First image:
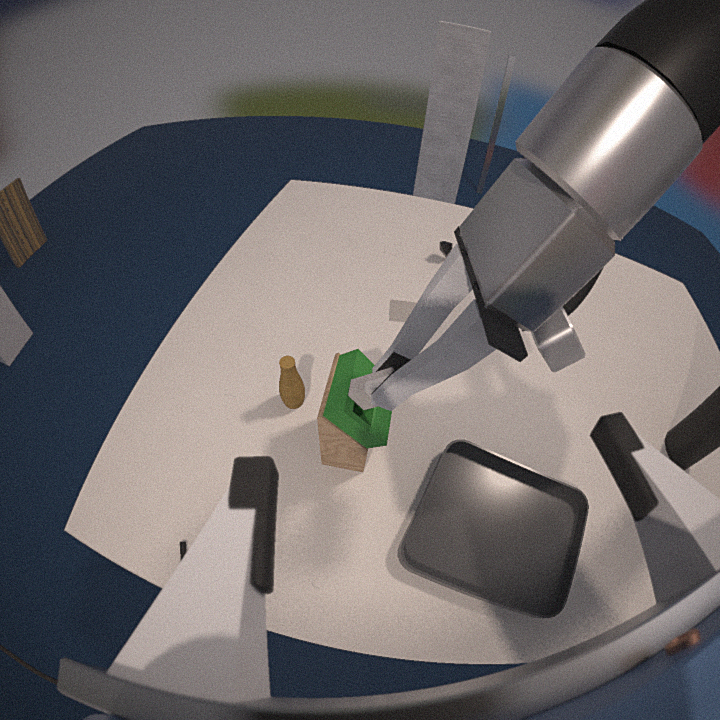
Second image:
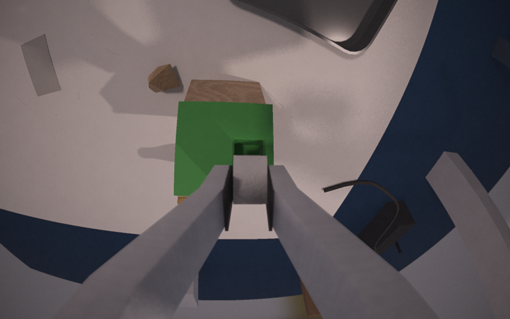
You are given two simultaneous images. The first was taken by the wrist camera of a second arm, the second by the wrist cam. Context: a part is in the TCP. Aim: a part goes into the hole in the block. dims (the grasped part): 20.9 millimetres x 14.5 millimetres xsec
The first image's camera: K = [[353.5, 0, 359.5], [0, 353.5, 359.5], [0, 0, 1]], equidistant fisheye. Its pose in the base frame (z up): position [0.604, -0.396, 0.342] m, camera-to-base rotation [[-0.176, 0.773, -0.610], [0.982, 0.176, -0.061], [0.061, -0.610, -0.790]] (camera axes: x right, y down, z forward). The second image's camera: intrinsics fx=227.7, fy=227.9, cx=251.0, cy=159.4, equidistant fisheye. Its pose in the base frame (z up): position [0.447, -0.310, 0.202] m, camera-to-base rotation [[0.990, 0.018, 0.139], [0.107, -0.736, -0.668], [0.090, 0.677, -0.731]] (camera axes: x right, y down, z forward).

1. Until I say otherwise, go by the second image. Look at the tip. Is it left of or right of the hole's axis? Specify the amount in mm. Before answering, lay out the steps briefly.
Tip at (245, 184), hole at (249, 159)
Gap along the axis ≈ 3.7 mm
Pushed straight in, it lands at (244, 184)
Its miss has a component of 4.1 px left
Scale that way ≈ 1.66 px/mm
Offset = 4.1 / 1.66 = 2.5 mm
Answer: 2.5 mm left
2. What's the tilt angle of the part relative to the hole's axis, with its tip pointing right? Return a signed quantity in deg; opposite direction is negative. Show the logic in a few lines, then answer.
Tip at (245, 184)
30 mm back along its center line: (249, 180)
If it were straight, that would be at (253, 183)
The difference has a component of 3.8 px left
At about 2.21 px/mm, that's 3.8 / 2.21 = 1.7 mm
Its back end leans asin(1.7 / 30) = 3° that way, so its tip points right
Answer: +3
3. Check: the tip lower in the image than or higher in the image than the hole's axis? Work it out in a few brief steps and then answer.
Tip at (245, 184), hole at (249, 159)
Gap along the axis ≈ 3.7 mm
Pushed straight in, it lands at (244, 184)
Its miss has a component of 25.9 px down in the image
Scale that way ≈ 1.67 px/mm
Offset = 25.9 / 1.67 = 15.5 mm
Answer: lower
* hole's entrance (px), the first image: (364, 408)
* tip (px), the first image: (357, 395)
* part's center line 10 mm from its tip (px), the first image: (368, 391)
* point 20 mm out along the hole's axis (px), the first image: (386, 404)
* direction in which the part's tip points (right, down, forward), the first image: [-0.82, 0.28, 0.50]
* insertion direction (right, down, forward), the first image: [-0.79, 0.26, 0.56]
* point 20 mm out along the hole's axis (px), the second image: (254, 153)
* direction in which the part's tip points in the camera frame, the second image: [-0.08, 0.17, 0.98]
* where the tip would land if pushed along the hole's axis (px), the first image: (353, 396)
